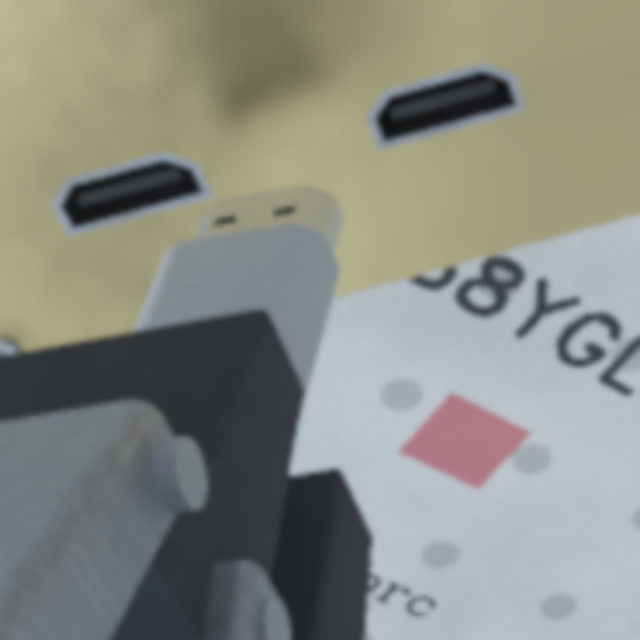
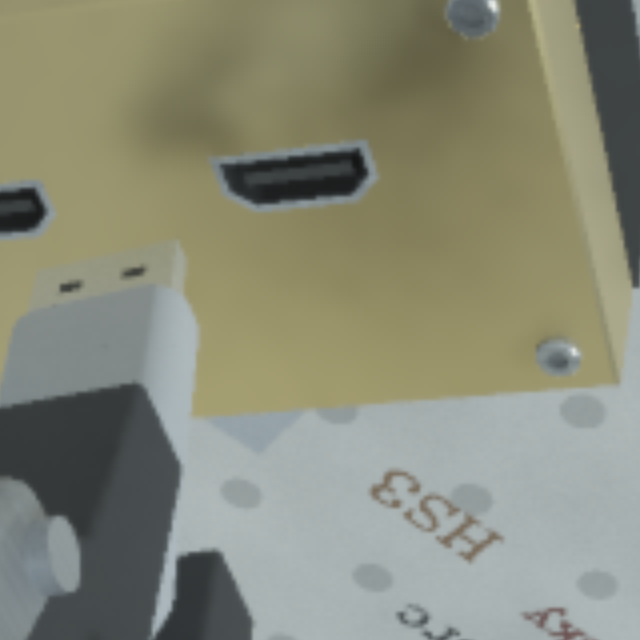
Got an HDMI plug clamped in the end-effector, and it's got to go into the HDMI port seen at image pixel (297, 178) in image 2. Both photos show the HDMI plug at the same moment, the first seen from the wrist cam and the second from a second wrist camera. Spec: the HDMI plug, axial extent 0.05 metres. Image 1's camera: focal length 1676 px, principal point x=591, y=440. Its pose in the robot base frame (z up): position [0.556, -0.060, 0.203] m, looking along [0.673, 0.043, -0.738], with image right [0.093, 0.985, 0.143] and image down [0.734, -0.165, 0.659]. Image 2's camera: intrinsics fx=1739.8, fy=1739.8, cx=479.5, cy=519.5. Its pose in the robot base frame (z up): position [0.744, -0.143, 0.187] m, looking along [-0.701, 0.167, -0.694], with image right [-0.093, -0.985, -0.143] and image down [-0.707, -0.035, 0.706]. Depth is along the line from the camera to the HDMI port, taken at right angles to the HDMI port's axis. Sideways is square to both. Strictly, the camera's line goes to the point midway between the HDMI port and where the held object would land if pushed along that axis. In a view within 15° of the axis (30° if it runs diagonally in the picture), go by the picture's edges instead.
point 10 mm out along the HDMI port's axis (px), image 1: x=122, y=245

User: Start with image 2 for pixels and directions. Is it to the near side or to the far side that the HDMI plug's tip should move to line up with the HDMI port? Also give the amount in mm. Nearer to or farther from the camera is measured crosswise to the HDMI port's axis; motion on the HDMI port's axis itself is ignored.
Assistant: near side, 10 mm

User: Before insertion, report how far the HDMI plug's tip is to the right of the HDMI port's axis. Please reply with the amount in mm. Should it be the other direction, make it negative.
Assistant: -12

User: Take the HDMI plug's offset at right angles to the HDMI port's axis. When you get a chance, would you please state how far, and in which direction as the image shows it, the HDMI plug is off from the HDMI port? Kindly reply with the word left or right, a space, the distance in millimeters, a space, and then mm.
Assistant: left 12 mm
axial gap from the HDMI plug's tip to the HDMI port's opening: 12 mm
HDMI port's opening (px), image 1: x=128, y=191
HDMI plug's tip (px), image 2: x=115, y=271
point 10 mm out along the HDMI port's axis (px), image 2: x=274, y=239

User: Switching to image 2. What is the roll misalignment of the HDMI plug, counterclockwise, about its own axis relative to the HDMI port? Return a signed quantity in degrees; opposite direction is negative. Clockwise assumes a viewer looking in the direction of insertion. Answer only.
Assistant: 0.0
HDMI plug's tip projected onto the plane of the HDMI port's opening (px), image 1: x=271, y=146

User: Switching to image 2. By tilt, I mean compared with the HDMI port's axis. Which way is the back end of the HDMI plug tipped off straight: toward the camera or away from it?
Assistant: The back end is tipped toward the camera.

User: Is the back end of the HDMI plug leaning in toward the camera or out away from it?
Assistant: toward
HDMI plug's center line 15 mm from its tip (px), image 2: x=99, y=370
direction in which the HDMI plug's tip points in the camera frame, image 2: [-0.06, -0.69, 0.72]
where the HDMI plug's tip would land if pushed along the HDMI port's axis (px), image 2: x=149, y=200
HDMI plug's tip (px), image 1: x=271, y=209
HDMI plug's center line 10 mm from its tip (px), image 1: x=250, y=270

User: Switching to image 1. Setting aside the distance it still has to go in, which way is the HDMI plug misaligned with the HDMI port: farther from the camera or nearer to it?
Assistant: Nearer
